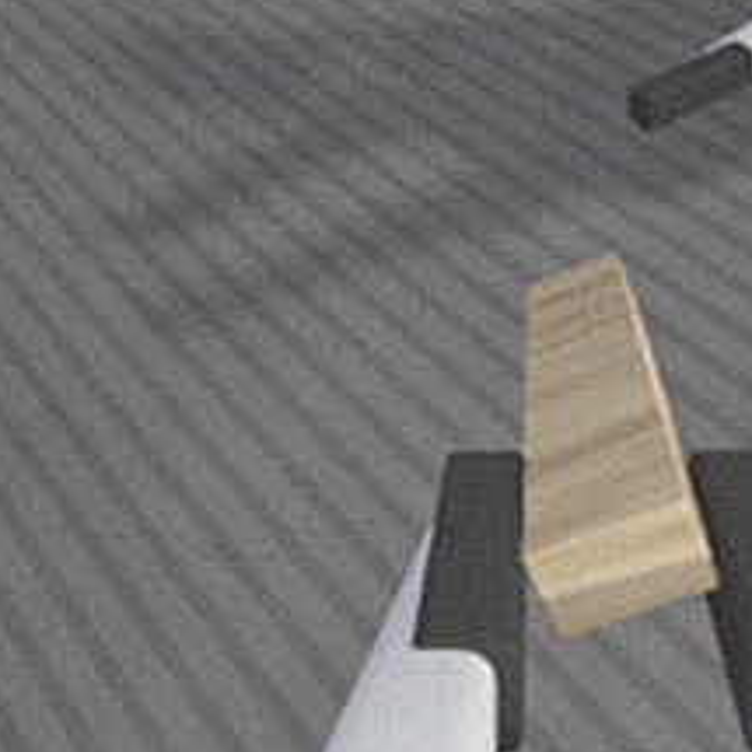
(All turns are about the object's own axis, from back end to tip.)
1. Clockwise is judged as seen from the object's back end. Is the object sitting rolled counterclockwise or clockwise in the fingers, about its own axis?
counterclockwise
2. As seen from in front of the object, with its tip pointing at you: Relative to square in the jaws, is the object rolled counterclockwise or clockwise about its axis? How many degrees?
clockwise, 22°
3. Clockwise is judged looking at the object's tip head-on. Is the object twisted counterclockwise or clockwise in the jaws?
clockwise
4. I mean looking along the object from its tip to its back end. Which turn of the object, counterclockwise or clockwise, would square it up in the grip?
counterclockwise
